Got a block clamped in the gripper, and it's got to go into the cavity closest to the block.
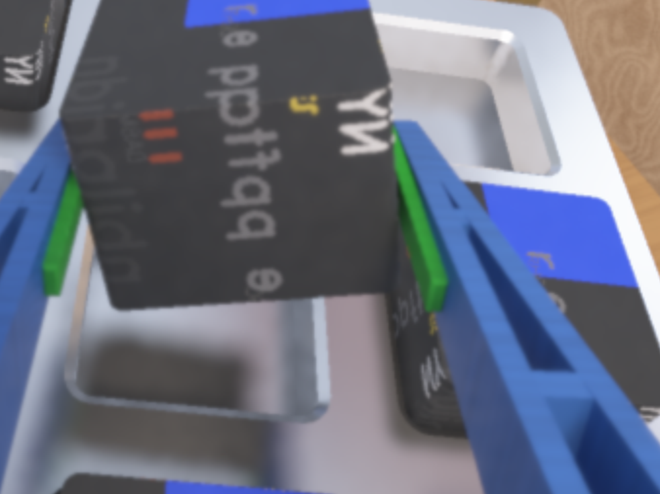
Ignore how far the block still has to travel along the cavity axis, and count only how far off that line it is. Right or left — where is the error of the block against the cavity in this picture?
Right

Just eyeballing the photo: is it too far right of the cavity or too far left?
It's too far right.

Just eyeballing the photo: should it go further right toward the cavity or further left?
It should go further left.

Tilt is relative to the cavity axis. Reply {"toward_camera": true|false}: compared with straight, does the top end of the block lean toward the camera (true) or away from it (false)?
{"toward_camera": false}

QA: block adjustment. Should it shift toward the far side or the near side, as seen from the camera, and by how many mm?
Far side, 1 mm

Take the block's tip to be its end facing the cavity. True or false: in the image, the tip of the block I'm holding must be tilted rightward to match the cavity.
False
